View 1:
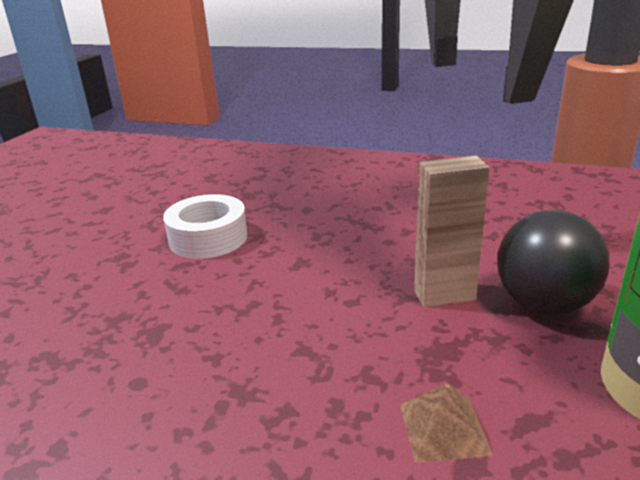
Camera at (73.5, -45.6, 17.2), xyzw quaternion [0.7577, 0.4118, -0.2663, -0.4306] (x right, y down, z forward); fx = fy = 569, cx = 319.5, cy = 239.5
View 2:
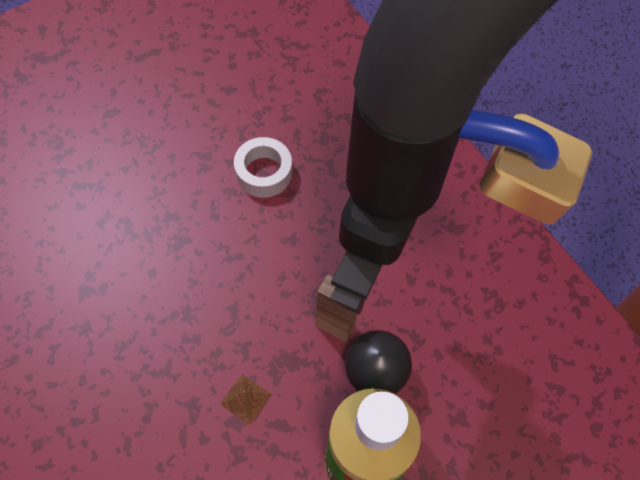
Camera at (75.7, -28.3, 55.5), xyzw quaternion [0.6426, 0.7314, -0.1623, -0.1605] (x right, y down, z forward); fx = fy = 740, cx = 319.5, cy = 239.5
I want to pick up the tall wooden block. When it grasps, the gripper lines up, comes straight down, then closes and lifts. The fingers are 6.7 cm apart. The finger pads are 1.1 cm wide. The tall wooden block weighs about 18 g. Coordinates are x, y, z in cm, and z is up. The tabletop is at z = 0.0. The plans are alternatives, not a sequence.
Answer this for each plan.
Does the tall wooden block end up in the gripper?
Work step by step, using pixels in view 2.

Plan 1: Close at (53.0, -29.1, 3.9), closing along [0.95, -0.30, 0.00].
Open fingertips: (310, 312) and (346, 239)
Their height above the table: 3.9 cm
Way in: clear.
The fingers overlap it by 3.3 cm from their tips.
They only catch its edge, so the first finger pushes it aside.
Answer: No

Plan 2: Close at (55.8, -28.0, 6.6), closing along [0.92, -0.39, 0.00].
Open fingertips: (317, 335) and (363, 260)
Their height above the table: 6.6 cm
Way in: clear.
The fingers overlap it by 0.6 cm from their tips.
Width at the pads: 1.4 cm
Once gripped, the pads press on it head-on.
Weight: about 18 g
Center of mass: (337, 309), 0.2 cm horizontally from the middle of where it's gripped
The pads can hold that.
Answer: Yes

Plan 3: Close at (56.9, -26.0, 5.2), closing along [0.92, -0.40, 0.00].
Open fingertips: (342, 361) and (386, 285)
Their height above the table: 5.2 cm
Way in: clear.
Between the pads: nothing. They close 0.4 cm to the side of it.
Answer: No

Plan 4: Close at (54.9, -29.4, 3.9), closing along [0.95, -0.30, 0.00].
Open fingertips: (302, 336) and (339, 261)
Their height above the table: 3.9 cm
Way in: clear.
The fingers overlap it by 3.3 cm from their tips.
Width at the pads: 1.5 cm
Once gripped, the pads press on it head-on.
Weight: about 18 g
Center of mass: (337, 309), 1.3 cm horizontally from the middle of where it's gripped
The pads can hold that.
Answer: Yes

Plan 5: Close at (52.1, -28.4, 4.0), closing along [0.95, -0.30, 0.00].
Open fingertips: (320, 302) and (355, 229)
Their height above the table: 4.0 cm
Way in: a finger hits the tall wooden block at (327, 290).
Answer: No

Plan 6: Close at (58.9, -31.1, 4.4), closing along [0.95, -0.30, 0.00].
Open fingertips: (271, 384) and (311, 304)
Their height above the table: 4.4 cm
Way in: a finger hits the tall wooden block at (320, 290).
Answer: No
